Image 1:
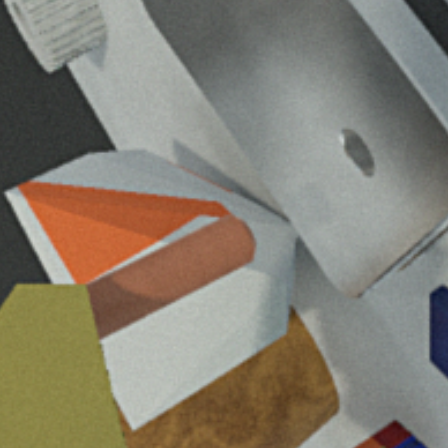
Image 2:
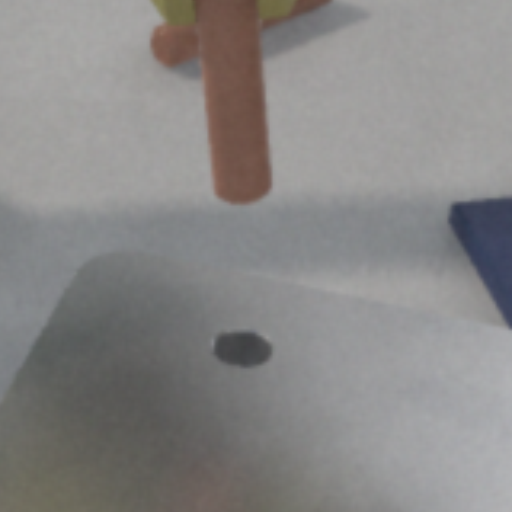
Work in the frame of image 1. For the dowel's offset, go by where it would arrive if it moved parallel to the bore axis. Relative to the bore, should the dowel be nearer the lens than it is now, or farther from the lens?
Farther
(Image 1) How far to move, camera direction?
2.3 mm away from the camera.
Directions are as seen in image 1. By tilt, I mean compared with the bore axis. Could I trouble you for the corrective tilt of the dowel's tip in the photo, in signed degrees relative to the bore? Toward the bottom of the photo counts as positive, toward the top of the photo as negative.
-4°
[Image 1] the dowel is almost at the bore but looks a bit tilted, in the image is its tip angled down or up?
its tip is angled down.
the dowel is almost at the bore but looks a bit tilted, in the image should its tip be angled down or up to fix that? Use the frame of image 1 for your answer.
its tip should be angled up.
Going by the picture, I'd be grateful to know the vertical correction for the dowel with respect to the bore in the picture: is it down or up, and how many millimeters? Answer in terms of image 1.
Up, 1.8 mm
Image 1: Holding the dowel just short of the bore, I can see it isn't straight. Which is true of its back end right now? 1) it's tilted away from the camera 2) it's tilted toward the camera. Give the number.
2
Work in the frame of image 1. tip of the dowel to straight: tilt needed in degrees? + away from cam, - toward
-7°
